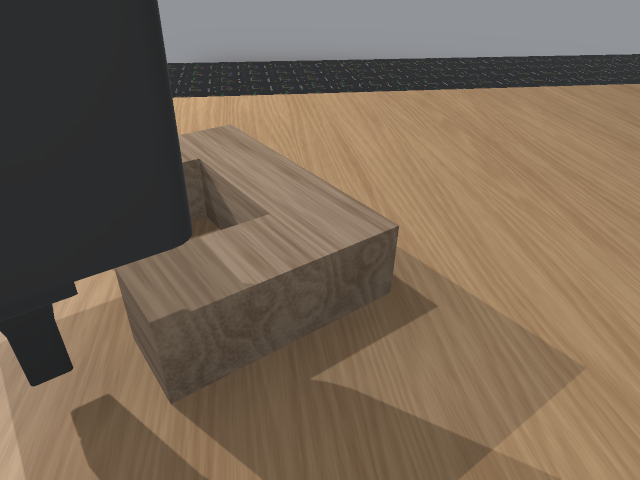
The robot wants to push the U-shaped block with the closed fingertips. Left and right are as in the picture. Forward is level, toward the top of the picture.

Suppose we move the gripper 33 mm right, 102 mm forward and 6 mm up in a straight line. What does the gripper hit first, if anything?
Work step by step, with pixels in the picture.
Path of the gripper's tip: (45, 355) to (233, 168)
Height above the table: 11 mm to 17 mm
After 21 mm, a finger hits the U-shaped block at (119, 274).
Answer: The U-shaped block
